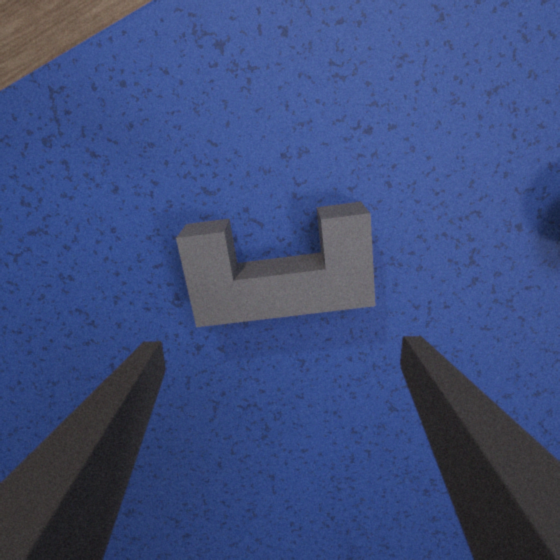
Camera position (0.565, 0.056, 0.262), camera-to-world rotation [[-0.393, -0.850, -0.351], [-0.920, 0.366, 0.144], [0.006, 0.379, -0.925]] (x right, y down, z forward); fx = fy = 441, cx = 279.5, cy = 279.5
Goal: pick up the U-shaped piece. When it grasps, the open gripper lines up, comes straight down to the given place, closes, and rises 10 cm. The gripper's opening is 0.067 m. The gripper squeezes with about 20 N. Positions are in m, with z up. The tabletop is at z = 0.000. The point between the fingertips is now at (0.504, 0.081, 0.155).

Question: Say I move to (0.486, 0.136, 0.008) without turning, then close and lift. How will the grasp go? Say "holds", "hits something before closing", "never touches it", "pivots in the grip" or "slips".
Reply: hits something before closing

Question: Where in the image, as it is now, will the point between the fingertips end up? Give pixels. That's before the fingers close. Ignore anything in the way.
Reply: (208, 280)
